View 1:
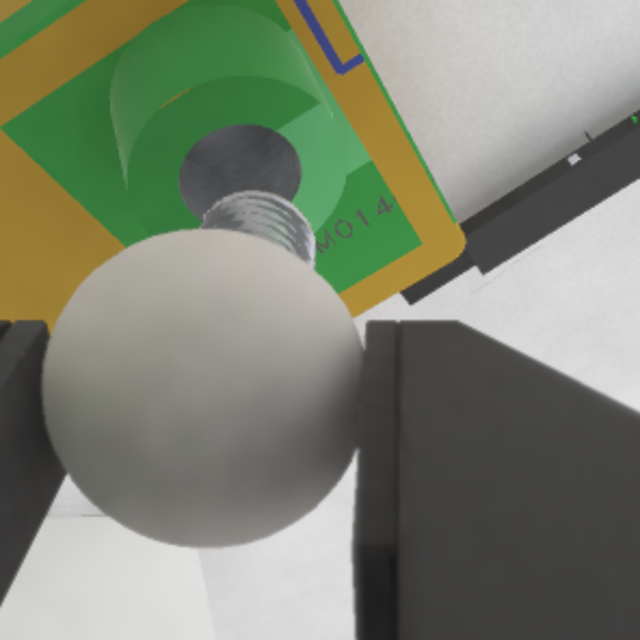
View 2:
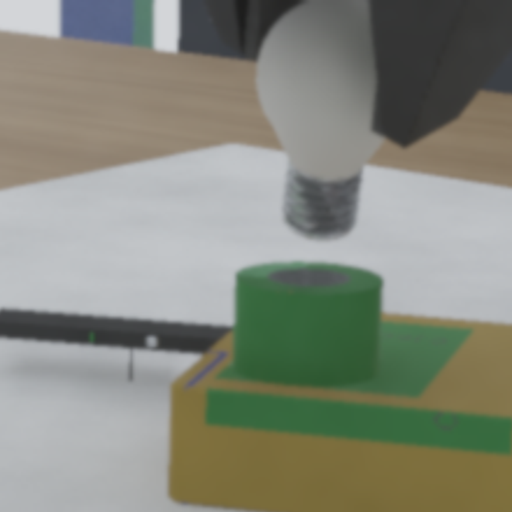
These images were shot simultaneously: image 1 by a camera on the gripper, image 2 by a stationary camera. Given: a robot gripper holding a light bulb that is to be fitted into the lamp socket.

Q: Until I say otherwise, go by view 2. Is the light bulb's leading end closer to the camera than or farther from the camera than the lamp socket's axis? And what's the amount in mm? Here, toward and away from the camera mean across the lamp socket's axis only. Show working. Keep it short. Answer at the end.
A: View 2: leading end at [318, 220], lamp socket at [309, 277]
View 1: leading end at [258, 244], lamp socket at [241, 179]
Let g be the gap along the axis, d the offset away from view 2's camera, and s the offset to the right in view 2
s ≈ 1.2 mm
In view 2 it looks 8.9 mm out along the axis: 0.98 g + 0.22 d = 8.9
In view 1 it looks 6.4 mm out along the axis: 0.59 g + 0.7 d + 0.4 s = 6.4
Solving: g = 8.9 mm, d = 1.0 mm
=> 1.0 mm farther
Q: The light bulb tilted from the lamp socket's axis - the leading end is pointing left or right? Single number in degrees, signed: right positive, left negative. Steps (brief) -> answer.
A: Leading end at [318, 220]
30 mm back along its center line: [338, 55]
If it were straight, that would be at [326, 25]
The difference has a component of 12.3 px right
At about 6.68 px/mm, that's 12.3 / 6.68 = 1.8 mm
Its tail end leans asin(1.8 / 30) = 3° that way, so its leading end points left
=> -3
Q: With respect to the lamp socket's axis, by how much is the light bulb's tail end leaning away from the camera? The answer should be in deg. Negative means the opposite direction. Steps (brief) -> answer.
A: If it were straight, the light bulb would be seen about 79° from end-on
It's seen about 54° from end-on
Its tail end leans 79 - 54 = 25° closer to the camera, so its leading end points farther from the camera
=> -25
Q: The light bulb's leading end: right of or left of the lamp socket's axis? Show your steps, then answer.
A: Leading end at [318, 220], lamp socket at [309, 277]
Gap along the axis ≈ 8.9 mm
Pushed straight in, it lands at [316, 276]
Its miss has a component of 7.5 px right
Scale that way ≈ 6.42 px/mm
Offset = 7.5 / 6.42 = 1.2 mm
=> Right
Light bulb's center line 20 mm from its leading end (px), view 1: [225, 346]
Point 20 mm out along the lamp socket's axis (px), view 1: [286, 307]
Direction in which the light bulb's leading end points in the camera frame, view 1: [0.00, -0.57, 0.82]
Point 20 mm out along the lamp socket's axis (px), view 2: [314, 149]
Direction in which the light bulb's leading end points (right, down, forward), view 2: [-0.06, 0.73, 0.68]
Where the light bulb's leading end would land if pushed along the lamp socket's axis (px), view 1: [240, 191]
